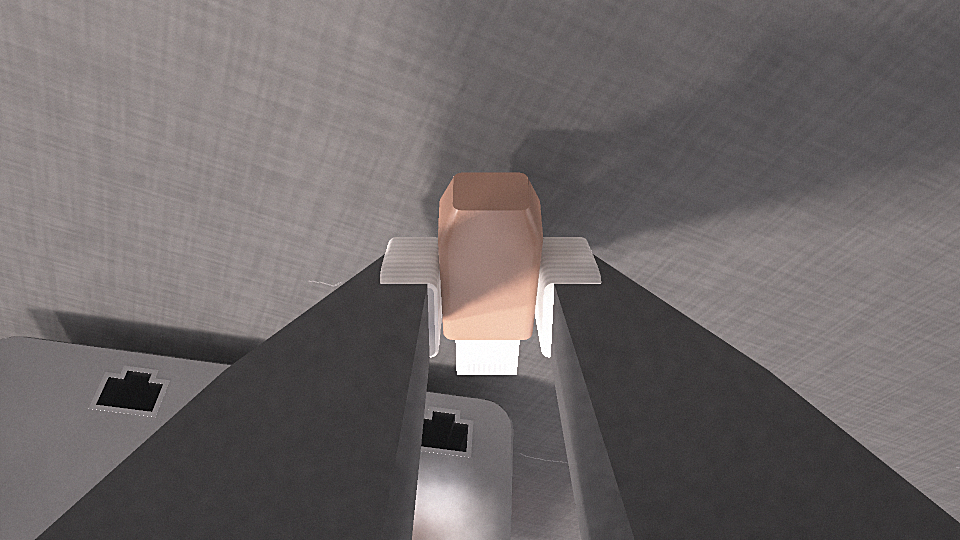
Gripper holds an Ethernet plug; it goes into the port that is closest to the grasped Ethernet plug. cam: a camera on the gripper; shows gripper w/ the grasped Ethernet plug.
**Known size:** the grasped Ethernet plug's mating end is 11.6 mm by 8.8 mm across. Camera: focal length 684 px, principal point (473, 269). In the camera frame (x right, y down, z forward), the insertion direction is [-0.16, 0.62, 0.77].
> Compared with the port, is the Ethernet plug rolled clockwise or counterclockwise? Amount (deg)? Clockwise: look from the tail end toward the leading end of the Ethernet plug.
Counterclockwise, 3 deg
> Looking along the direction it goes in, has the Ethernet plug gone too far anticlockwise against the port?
Yes
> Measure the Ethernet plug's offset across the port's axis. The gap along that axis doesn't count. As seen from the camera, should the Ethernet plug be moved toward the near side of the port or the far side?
near
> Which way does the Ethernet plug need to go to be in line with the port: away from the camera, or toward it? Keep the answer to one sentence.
It needs to go toward the camera.
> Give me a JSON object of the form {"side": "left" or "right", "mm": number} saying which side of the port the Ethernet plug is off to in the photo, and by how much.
{"side": "right", "mm": 4}
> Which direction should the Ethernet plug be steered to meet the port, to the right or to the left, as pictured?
It should be steered to the left.
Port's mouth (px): (441, 434)
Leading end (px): (486, 360)
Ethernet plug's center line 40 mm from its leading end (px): (490, 218)
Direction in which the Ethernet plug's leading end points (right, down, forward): [0.00, 0.65, 0.76]
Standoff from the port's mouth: 32 mm
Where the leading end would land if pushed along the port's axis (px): (462, 431)
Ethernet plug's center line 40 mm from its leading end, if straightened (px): (532, 224)
